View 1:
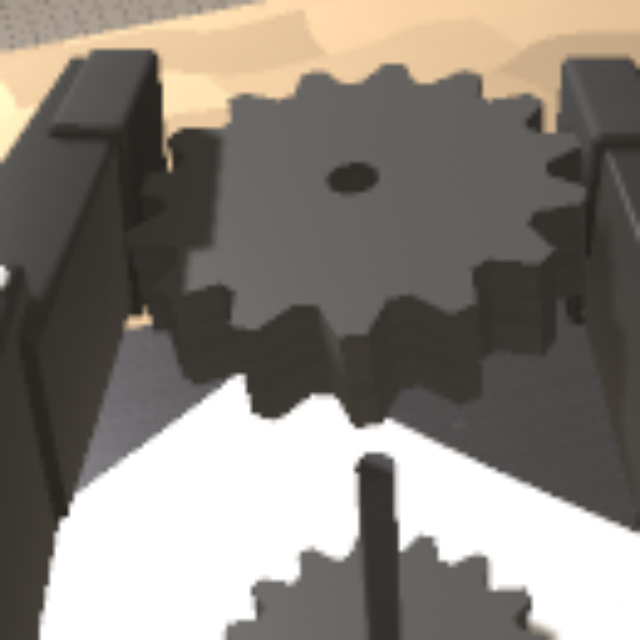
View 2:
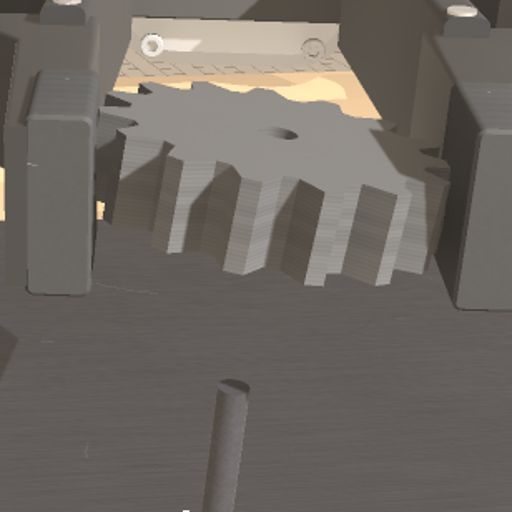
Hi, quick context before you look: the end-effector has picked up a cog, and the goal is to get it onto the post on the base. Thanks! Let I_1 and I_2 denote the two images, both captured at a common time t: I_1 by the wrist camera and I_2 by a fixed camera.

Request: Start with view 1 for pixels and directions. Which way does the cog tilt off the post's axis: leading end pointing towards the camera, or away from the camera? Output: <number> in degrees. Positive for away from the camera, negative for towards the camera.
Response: 2

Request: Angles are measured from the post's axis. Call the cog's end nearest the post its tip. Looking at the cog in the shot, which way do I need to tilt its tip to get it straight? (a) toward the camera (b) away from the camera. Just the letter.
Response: a

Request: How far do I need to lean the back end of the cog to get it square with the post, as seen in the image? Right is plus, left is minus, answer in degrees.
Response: 4°

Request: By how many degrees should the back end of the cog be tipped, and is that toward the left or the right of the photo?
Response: 4°, toward the right.

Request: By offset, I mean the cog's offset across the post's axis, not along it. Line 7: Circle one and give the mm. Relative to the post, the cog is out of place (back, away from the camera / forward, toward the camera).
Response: Back, away from the camera, 4 mm

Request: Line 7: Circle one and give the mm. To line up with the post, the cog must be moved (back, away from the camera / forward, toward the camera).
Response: Forward, toward the camera, 4 mm

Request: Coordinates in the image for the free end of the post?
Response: (375, 466)

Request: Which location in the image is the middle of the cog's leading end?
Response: (366, 266)

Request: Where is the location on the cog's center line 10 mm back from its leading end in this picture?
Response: (355, 195)

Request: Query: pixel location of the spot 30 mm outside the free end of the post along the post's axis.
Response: (366, 281)

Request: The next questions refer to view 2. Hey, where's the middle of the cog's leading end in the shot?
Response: (259, 217)

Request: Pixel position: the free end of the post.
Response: (233, 386)

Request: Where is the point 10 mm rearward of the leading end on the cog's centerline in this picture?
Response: (274, 148)

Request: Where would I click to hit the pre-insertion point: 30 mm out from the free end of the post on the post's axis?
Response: (258, 200)

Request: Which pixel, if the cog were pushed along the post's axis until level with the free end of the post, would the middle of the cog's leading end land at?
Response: (235, 399)

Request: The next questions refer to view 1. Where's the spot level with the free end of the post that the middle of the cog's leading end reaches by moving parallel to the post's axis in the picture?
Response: (374, 444)

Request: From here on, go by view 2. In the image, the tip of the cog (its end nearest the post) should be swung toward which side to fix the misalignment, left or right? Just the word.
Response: right
